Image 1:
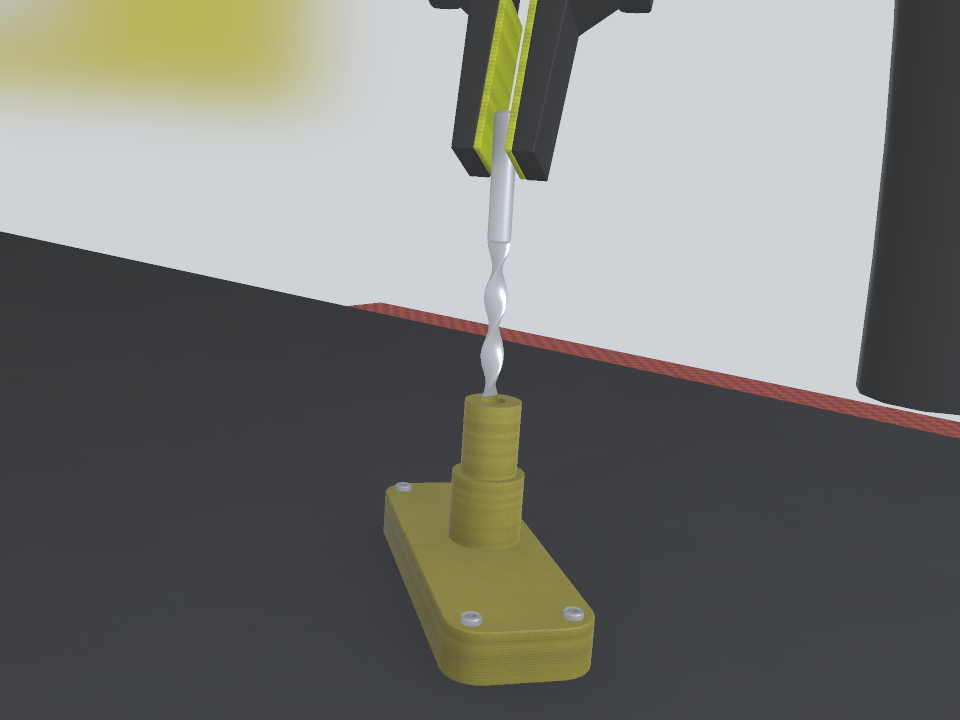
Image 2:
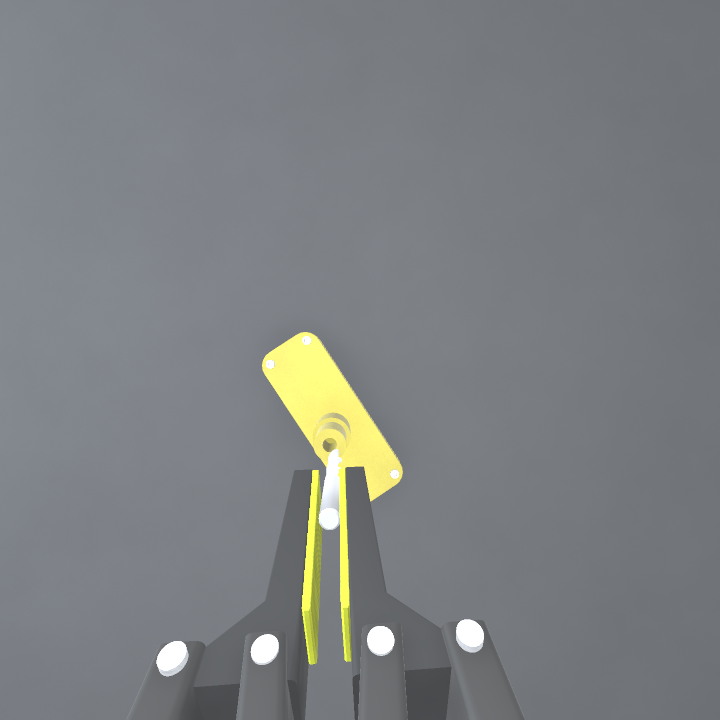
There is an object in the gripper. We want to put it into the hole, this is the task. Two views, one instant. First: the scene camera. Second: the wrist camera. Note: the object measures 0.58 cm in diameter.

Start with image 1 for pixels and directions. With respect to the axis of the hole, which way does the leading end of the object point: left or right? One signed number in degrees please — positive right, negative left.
1
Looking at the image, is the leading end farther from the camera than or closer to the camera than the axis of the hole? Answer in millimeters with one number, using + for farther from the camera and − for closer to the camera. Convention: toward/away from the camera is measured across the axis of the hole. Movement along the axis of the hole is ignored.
4.9
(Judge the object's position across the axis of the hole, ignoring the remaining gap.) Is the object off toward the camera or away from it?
away
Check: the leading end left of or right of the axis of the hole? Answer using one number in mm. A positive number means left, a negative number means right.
1.0
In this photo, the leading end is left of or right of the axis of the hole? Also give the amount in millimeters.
Left, 1.0 mm
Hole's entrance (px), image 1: (493, 400)
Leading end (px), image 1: (489, 394)
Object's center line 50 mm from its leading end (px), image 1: (502, 191)
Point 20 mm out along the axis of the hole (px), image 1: (499, 319)
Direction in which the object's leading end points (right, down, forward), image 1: [-0.06, 0.98, 0.20]
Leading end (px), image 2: (335, 455)
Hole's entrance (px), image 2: (329, 445)
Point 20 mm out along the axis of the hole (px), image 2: (327, 456)
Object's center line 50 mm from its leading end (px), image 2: (331, 495)
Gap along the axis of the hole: 0.2 mm
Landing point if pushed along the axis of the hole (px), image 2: (335, 455)
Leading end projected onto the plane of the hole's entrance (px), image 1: (489, 395)
